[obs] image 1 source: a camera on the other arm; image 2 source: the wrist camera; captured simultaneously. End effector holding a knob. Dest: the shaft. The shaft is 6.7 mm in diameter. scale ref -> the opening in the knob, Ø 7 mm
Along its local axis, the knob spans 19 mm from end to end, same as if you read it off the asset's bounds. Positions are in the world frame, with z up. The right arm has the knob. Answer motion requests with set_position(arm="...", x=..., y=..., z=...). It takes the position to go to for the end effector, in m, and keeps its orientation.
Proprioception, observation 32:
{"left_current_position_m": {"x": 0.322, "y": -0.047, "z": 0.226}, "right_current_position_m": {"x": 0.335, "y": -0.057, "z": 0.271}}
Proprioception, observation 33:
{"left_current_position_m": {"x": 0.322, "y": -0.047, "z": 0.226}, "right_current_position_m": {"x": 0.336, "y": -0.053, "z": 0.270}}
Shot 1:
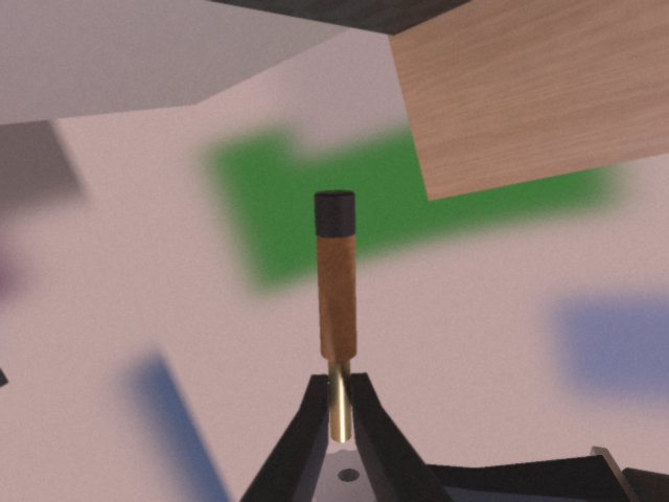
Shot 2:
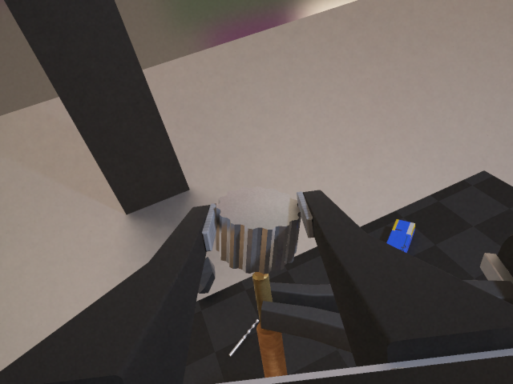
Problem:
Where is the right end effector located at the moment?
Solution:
{"x": 0.336, "y": -0.053, "z": 0.270}
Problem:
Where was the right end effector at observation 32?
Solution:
{"x": 0.335, "y": -0.057, "z": 0.271}
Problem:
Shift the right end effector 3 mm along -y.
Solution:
set_position(arm="right", x=0.336, y=-0.056, z=0.270)
